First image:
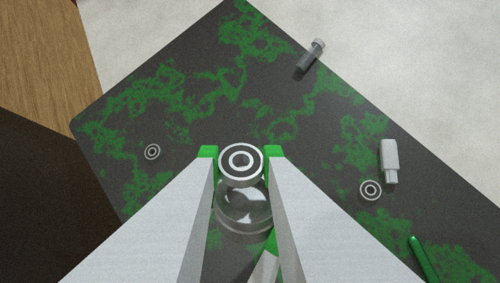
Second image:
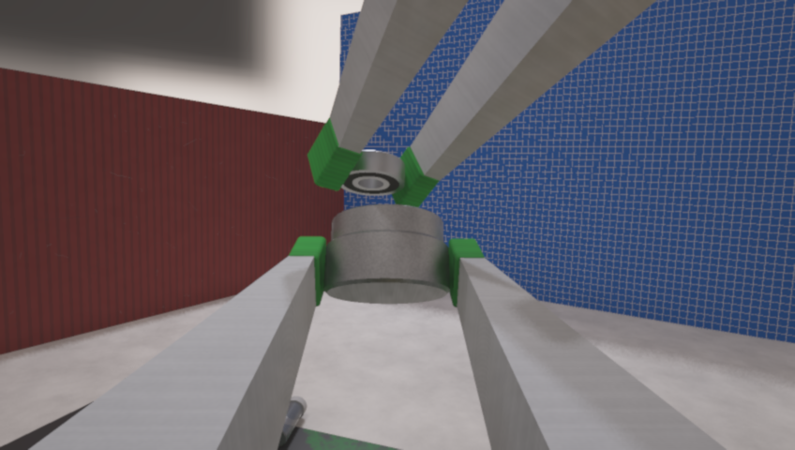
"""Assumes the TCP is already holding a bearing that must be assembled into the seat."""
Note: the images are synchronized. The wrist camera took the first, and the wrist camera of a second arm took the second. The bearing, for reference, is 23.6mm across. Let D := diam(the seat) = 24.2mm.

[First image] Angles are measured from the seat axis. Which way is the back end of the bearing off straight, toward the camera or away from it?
Toward the camera, by 2°.
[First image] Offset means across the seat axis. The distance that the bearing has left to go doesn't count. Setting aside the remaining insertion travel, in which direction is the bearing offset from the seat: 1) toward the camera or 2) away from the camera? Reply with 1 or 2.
2
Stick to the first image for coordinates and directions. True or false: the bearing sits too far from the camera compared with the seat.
True
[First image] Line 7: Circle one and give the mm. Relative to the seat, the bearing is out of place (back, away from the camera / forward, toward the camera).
Back, away from the camera, 4.7 mm
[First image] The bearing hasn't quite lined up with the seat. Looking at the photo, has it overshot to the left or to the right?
It has overshot to the left.
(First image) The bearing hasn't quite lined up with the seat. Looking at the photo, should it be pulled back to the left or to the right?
It should be pulled back to the right.
